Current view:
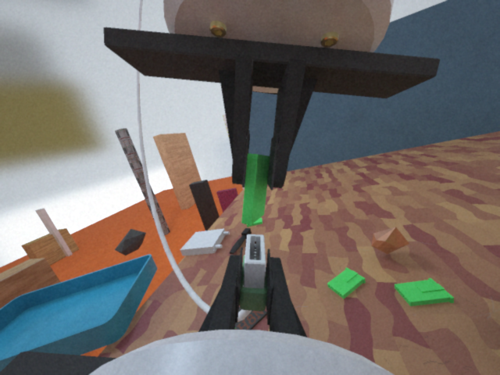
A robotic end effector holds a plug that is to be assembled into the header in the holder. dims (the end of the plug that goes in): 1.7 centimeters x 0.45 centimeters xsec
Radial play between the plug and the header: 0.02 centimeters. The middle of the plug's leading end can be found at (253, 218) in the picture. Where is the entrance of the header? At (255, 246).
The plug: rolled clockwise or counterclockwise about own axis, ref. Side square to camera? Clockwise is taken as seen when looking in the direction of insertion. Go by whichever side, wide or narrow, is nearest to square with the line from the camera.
Clockwise
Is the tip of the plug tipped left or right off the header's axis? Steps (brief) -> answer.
Tip at (253, 218)
20 mm back along its center line: (258, 175)
If it were straight, that would be at (255, 176)
The difference has a component of 2.2 px right
At about 2.32 px/mm, that's 2.2 / 2.32 = 0.9 mm
Its tail end leans asin(0.9 / 20) = 3° that way, so its tip points left
Answer: Left
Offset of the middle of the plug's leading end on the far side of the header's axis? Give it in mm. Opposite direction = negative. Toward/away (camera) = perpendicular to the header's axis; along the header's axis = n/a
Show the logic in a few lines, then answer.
Tip at (253, 218), header at (255, 246)
Gap along the axis ≈ 11.8 mm
Pushed straight in, it lands at (252, 241)
Its miss has a component of 5.2 px away from the camera
Scale that way ≈ 1.28 px/mm
Offset = 5.2 / 1.28 = 4.1 mm
Answer: +4.1
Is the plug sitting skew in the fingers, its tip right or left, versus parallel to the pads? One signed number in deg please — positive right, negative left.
0
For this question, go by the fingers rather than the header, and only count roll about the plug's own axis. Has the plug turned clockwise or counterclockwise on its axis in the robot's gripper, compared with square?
Clockwise
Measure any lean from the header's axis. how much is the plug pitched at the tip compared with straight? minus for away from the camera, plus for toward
+7°
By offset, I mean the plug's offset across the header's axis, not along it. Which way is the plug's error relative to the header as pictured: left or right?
Left
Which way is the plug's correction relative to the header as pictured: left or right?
Right
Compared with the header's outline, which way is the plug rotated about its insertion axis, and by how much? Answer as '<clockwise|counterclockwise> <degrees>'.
clockwise 22
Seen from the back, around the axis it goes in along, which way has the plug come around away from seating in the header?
Clockwise
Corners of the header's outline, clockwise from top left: (250, 235), (260, 236), (261, 260), (249, 259)
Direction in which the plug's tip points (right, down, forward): [-0.09, 0.98, 0.17]
